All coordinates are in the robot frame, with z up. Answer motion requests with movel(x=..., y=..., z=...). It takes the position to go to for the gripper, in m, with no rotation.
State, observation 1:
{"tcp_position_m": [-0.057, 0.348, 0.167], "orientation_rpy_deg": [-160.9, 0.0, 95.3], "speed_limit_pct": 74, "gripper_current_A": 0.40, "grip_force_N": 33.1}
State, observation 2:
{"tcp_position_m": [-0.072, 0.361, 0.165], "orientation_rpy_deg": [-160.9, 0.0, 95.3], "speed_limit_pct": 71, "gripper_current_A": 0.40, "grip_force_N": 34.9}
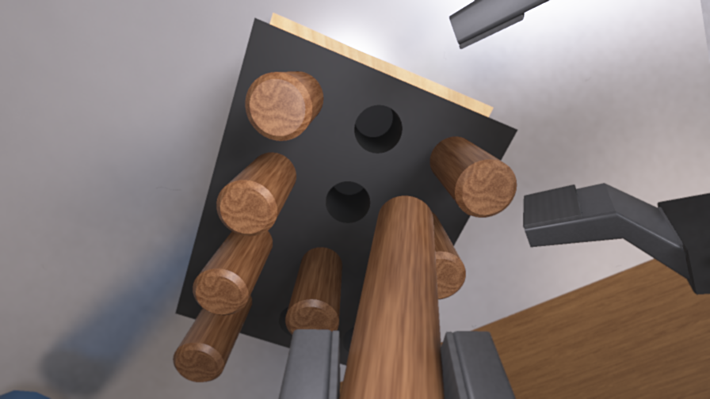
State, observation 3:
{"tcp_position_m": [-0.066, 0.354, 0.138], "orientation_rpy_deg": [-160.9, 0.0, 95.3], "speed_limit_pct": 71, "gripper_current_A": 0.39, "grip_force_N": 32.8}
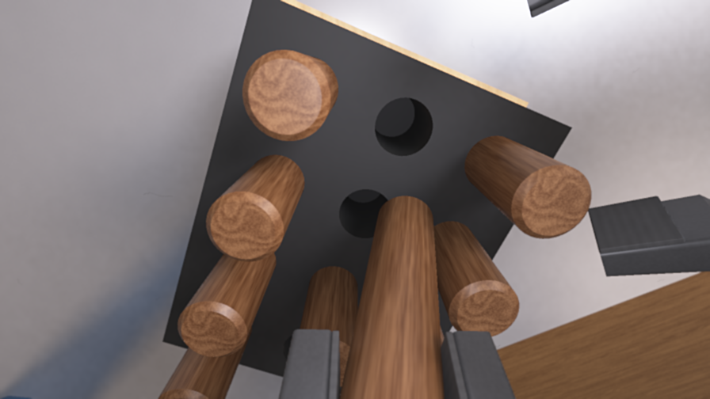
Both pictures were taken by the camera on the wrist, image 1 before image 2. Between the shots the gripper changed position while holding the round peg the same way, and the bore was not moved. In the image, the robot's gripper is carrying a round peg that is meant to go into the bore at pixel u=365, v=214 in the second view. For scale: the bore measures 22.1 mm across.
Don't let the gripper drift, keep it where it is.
movel(x=-0.066, y=0.354, z=0.138)
